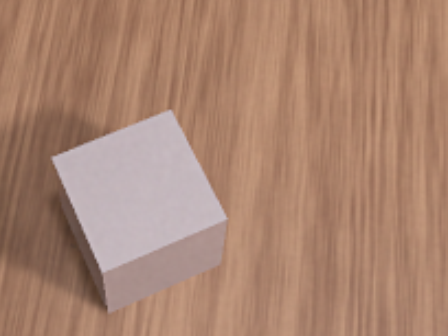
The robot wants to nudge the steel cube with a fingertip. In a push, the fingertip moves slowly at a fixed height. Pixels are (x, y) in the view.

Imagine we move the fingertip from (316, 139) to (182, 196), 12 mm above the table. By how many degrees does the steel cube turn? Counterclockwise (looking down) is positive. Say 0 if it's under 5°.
0
